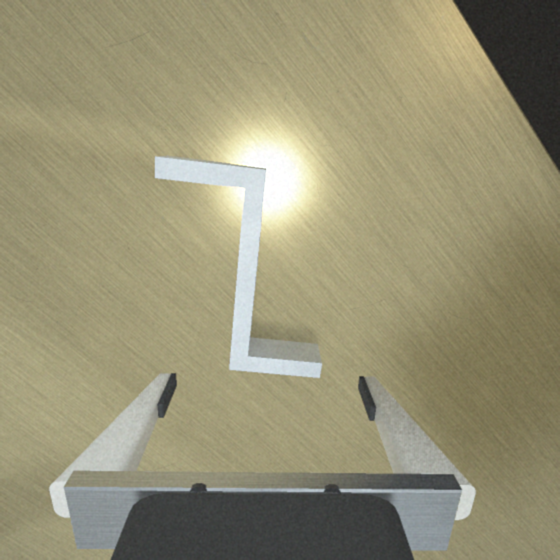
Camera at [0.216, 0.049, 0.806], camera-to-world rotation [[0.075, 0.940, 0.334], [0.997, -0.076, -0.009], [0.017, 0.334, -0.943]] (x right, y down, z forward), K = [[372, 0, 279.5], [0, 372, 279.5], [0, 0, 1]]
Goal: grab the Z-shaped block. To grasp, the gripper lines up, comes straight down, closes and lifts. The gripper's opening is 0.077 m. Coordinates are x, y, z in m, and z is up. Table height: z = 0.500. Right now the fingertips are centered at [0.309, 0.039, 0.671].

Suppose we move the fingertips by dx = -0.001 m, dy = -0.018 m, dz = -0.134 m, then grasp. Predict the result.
The fingers miss it, and close on air.

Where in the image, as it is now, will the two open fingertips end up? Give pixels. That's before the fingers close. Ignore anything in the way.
[196, 276] and [297, 278]

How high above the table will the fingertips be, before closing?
0.036 m

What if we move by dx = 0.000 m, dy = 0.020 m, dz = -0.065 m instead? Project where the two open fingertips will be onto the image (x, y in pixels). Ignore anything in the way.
[238, 311] and [368, 314]

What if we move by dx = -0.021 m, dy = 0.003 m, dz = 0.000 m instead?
[175, 333] and [364, 337]

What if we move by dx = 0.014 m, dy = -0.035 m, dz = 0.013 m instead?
[87, 434] and [278, 436]

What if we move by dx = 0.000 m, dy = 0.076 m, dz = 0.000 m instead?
[357, 365] and [537, 368]

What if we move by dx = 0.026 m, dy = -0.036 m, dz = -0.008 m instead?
[114, 421] and [278, 423]

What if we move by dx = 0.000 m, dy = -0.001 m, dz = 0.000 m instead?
[174, 379] and [356, 381]

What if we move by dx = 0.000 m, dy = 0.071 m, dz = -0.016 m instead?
[338, 347] and [502, 350]

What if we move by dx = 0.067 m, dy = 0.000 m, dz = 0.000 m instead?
[200, 496] and [358, 497]
